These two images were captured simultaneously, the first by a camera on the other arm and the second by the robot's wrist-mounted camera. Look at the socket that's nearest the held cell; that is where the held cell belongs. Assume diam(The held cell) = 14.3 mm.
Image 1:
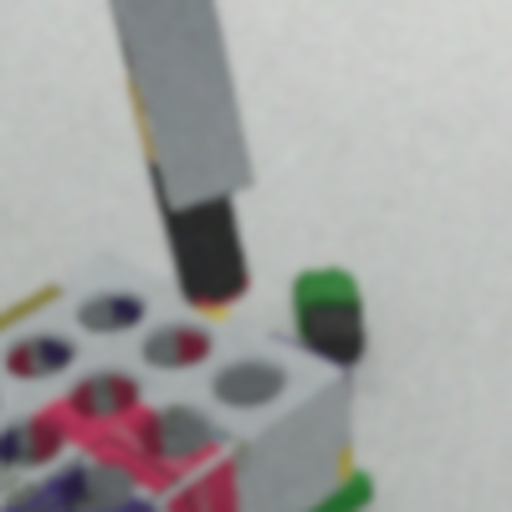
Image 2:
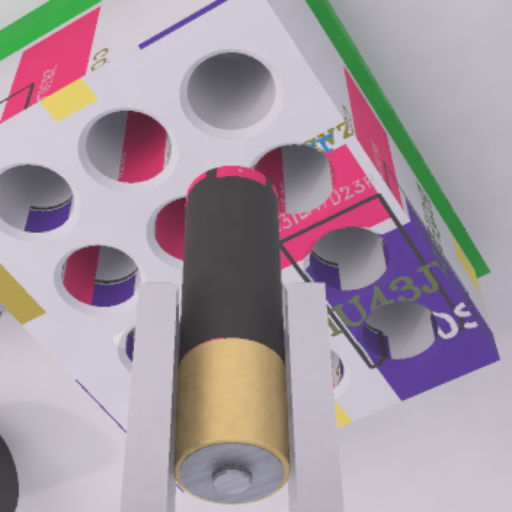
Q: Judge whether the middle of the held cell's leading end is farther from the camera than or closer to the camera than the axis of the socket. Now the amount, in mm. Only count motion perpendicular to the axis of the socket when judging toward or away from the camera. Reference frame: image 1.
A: Closer, 0.9 mm
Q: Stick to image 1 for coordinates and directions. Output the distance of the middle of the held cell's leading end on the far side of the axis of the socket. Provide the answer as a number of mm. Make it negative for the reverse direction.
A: -0.9
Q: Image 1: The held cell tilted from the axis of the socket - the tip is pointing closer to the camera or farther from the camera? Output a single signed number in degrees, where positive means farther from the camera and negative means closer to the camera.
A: 1.4
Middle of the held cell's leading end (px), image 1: (216, 289)
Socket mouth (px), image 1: (247, 380)
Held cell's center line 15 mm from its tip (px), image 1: (200, 227)
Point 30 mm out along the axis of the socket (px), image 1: (236, 259)
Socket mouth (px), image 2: (231, 95)
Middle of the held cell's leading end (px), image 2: (231, 198)
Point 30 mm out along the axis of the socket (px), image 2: (231, 196)
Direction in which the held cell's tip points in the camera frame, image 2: [0.00, -0.67, 0.74]
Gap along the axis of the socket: 24.0 mm
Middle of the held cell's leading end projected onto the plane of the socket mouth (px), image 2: (231, 119)
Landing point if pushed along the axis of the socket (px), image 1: (225, 385)
